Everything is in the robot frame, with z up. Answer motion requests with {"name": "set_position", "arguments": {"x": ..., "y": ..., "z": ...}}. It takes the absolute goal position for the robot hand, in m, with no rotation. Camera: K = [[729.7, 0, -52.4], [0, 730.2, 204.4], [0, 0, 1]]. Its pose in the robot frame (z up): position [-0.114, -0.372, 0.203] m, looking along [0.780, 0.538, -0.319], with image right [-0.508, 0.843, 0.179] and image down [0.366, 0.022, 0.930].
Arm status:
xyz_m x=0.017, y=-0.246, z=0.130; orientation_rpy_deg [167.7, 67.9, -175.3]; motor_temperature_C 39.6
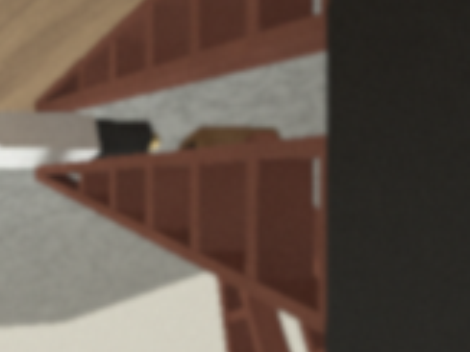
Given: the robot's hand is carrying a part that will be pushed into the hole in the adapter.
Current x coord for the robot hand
0.017

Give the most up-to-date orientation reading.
[167.7, 67.9, -175.3]
